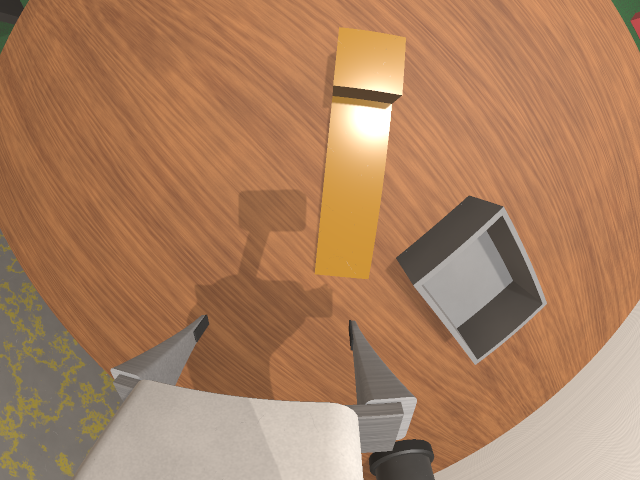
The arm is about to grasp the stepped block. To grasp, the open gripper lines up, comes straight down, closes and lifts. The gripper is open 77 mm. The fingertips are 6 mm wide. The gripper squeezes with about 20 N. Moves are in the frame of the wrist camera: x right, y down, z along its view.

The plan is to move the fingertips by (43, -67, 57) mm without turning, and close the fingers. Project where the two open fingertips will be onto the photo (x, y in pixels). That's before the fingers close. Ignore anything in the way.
(292, 208) and (398, 208)

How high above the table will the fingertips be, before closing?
6 mm

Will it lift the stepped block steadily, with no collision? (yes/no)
yes
